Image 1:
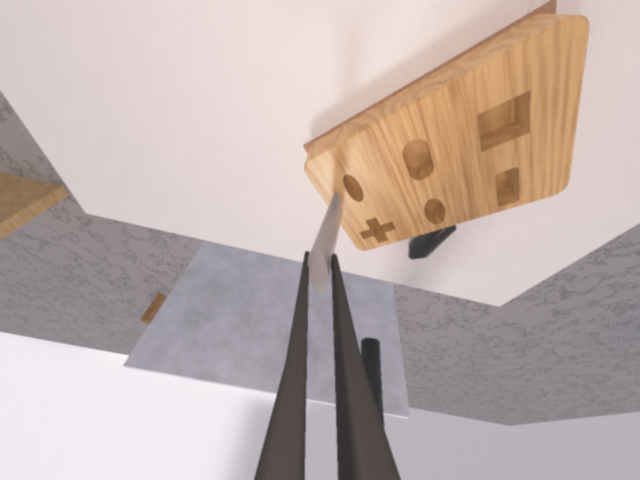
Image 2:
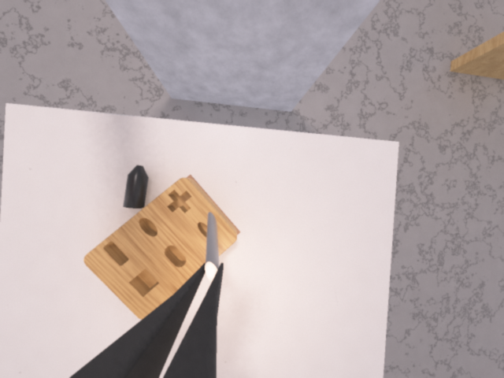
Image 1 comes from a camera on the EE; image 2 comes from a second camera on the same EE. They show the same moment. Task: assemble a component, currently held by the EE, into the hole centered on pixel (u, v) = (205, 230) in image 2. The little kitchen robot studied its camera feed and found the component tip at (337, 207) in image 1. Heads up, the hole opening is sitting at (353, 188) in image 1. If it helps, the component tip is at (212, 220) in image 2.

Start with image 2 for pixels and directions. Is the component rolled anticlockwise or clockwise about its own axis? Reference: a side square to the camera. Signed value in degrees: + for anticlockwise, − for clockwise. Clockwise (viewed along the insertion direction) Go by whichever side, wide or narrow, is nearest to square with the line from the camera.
17
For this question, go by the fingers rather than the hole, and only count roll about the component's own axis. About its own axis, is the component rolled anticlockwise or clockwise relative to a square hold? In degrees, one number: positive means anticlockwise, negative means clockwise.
14
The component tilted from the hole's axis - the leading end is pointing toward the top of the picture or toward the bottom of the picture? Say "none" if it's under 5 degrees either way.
up
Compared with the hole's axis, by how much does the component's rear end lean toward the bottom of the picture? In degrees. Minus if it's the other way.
17
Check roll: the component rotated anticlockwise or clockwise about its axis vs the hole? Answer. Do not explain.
clockwise
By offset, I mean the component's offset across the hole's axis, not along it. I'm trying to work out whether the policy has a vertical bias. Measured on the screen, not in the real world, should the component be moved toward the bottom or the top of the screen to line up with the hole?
Bottom
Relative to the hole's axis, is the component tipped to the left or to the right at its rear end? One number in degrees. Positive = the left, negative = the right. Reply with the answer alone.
-6
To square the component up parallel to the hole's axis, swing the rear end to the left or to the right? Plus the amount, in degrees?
left, 6 degrees
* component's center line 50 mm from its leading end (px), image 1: (329, 231)
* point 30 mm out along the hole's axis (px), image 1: (353, 210)
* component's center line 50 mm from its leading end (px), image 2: (212, 241)
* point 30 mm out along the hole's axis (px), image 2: (202, 236)
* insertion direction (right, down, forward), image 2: [-0.11, -0.02, 0.99]
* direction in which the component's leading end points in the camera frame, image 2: [-0.21, -0.31, 0.93]
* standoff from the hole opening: 10 mm
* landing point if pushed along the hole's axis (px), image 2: (213, 219)
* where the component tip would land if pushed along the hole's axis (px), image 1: (337, 201)
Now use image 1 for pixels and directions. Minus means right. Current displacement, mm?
13 mm
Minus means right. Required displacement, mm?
-13 mm
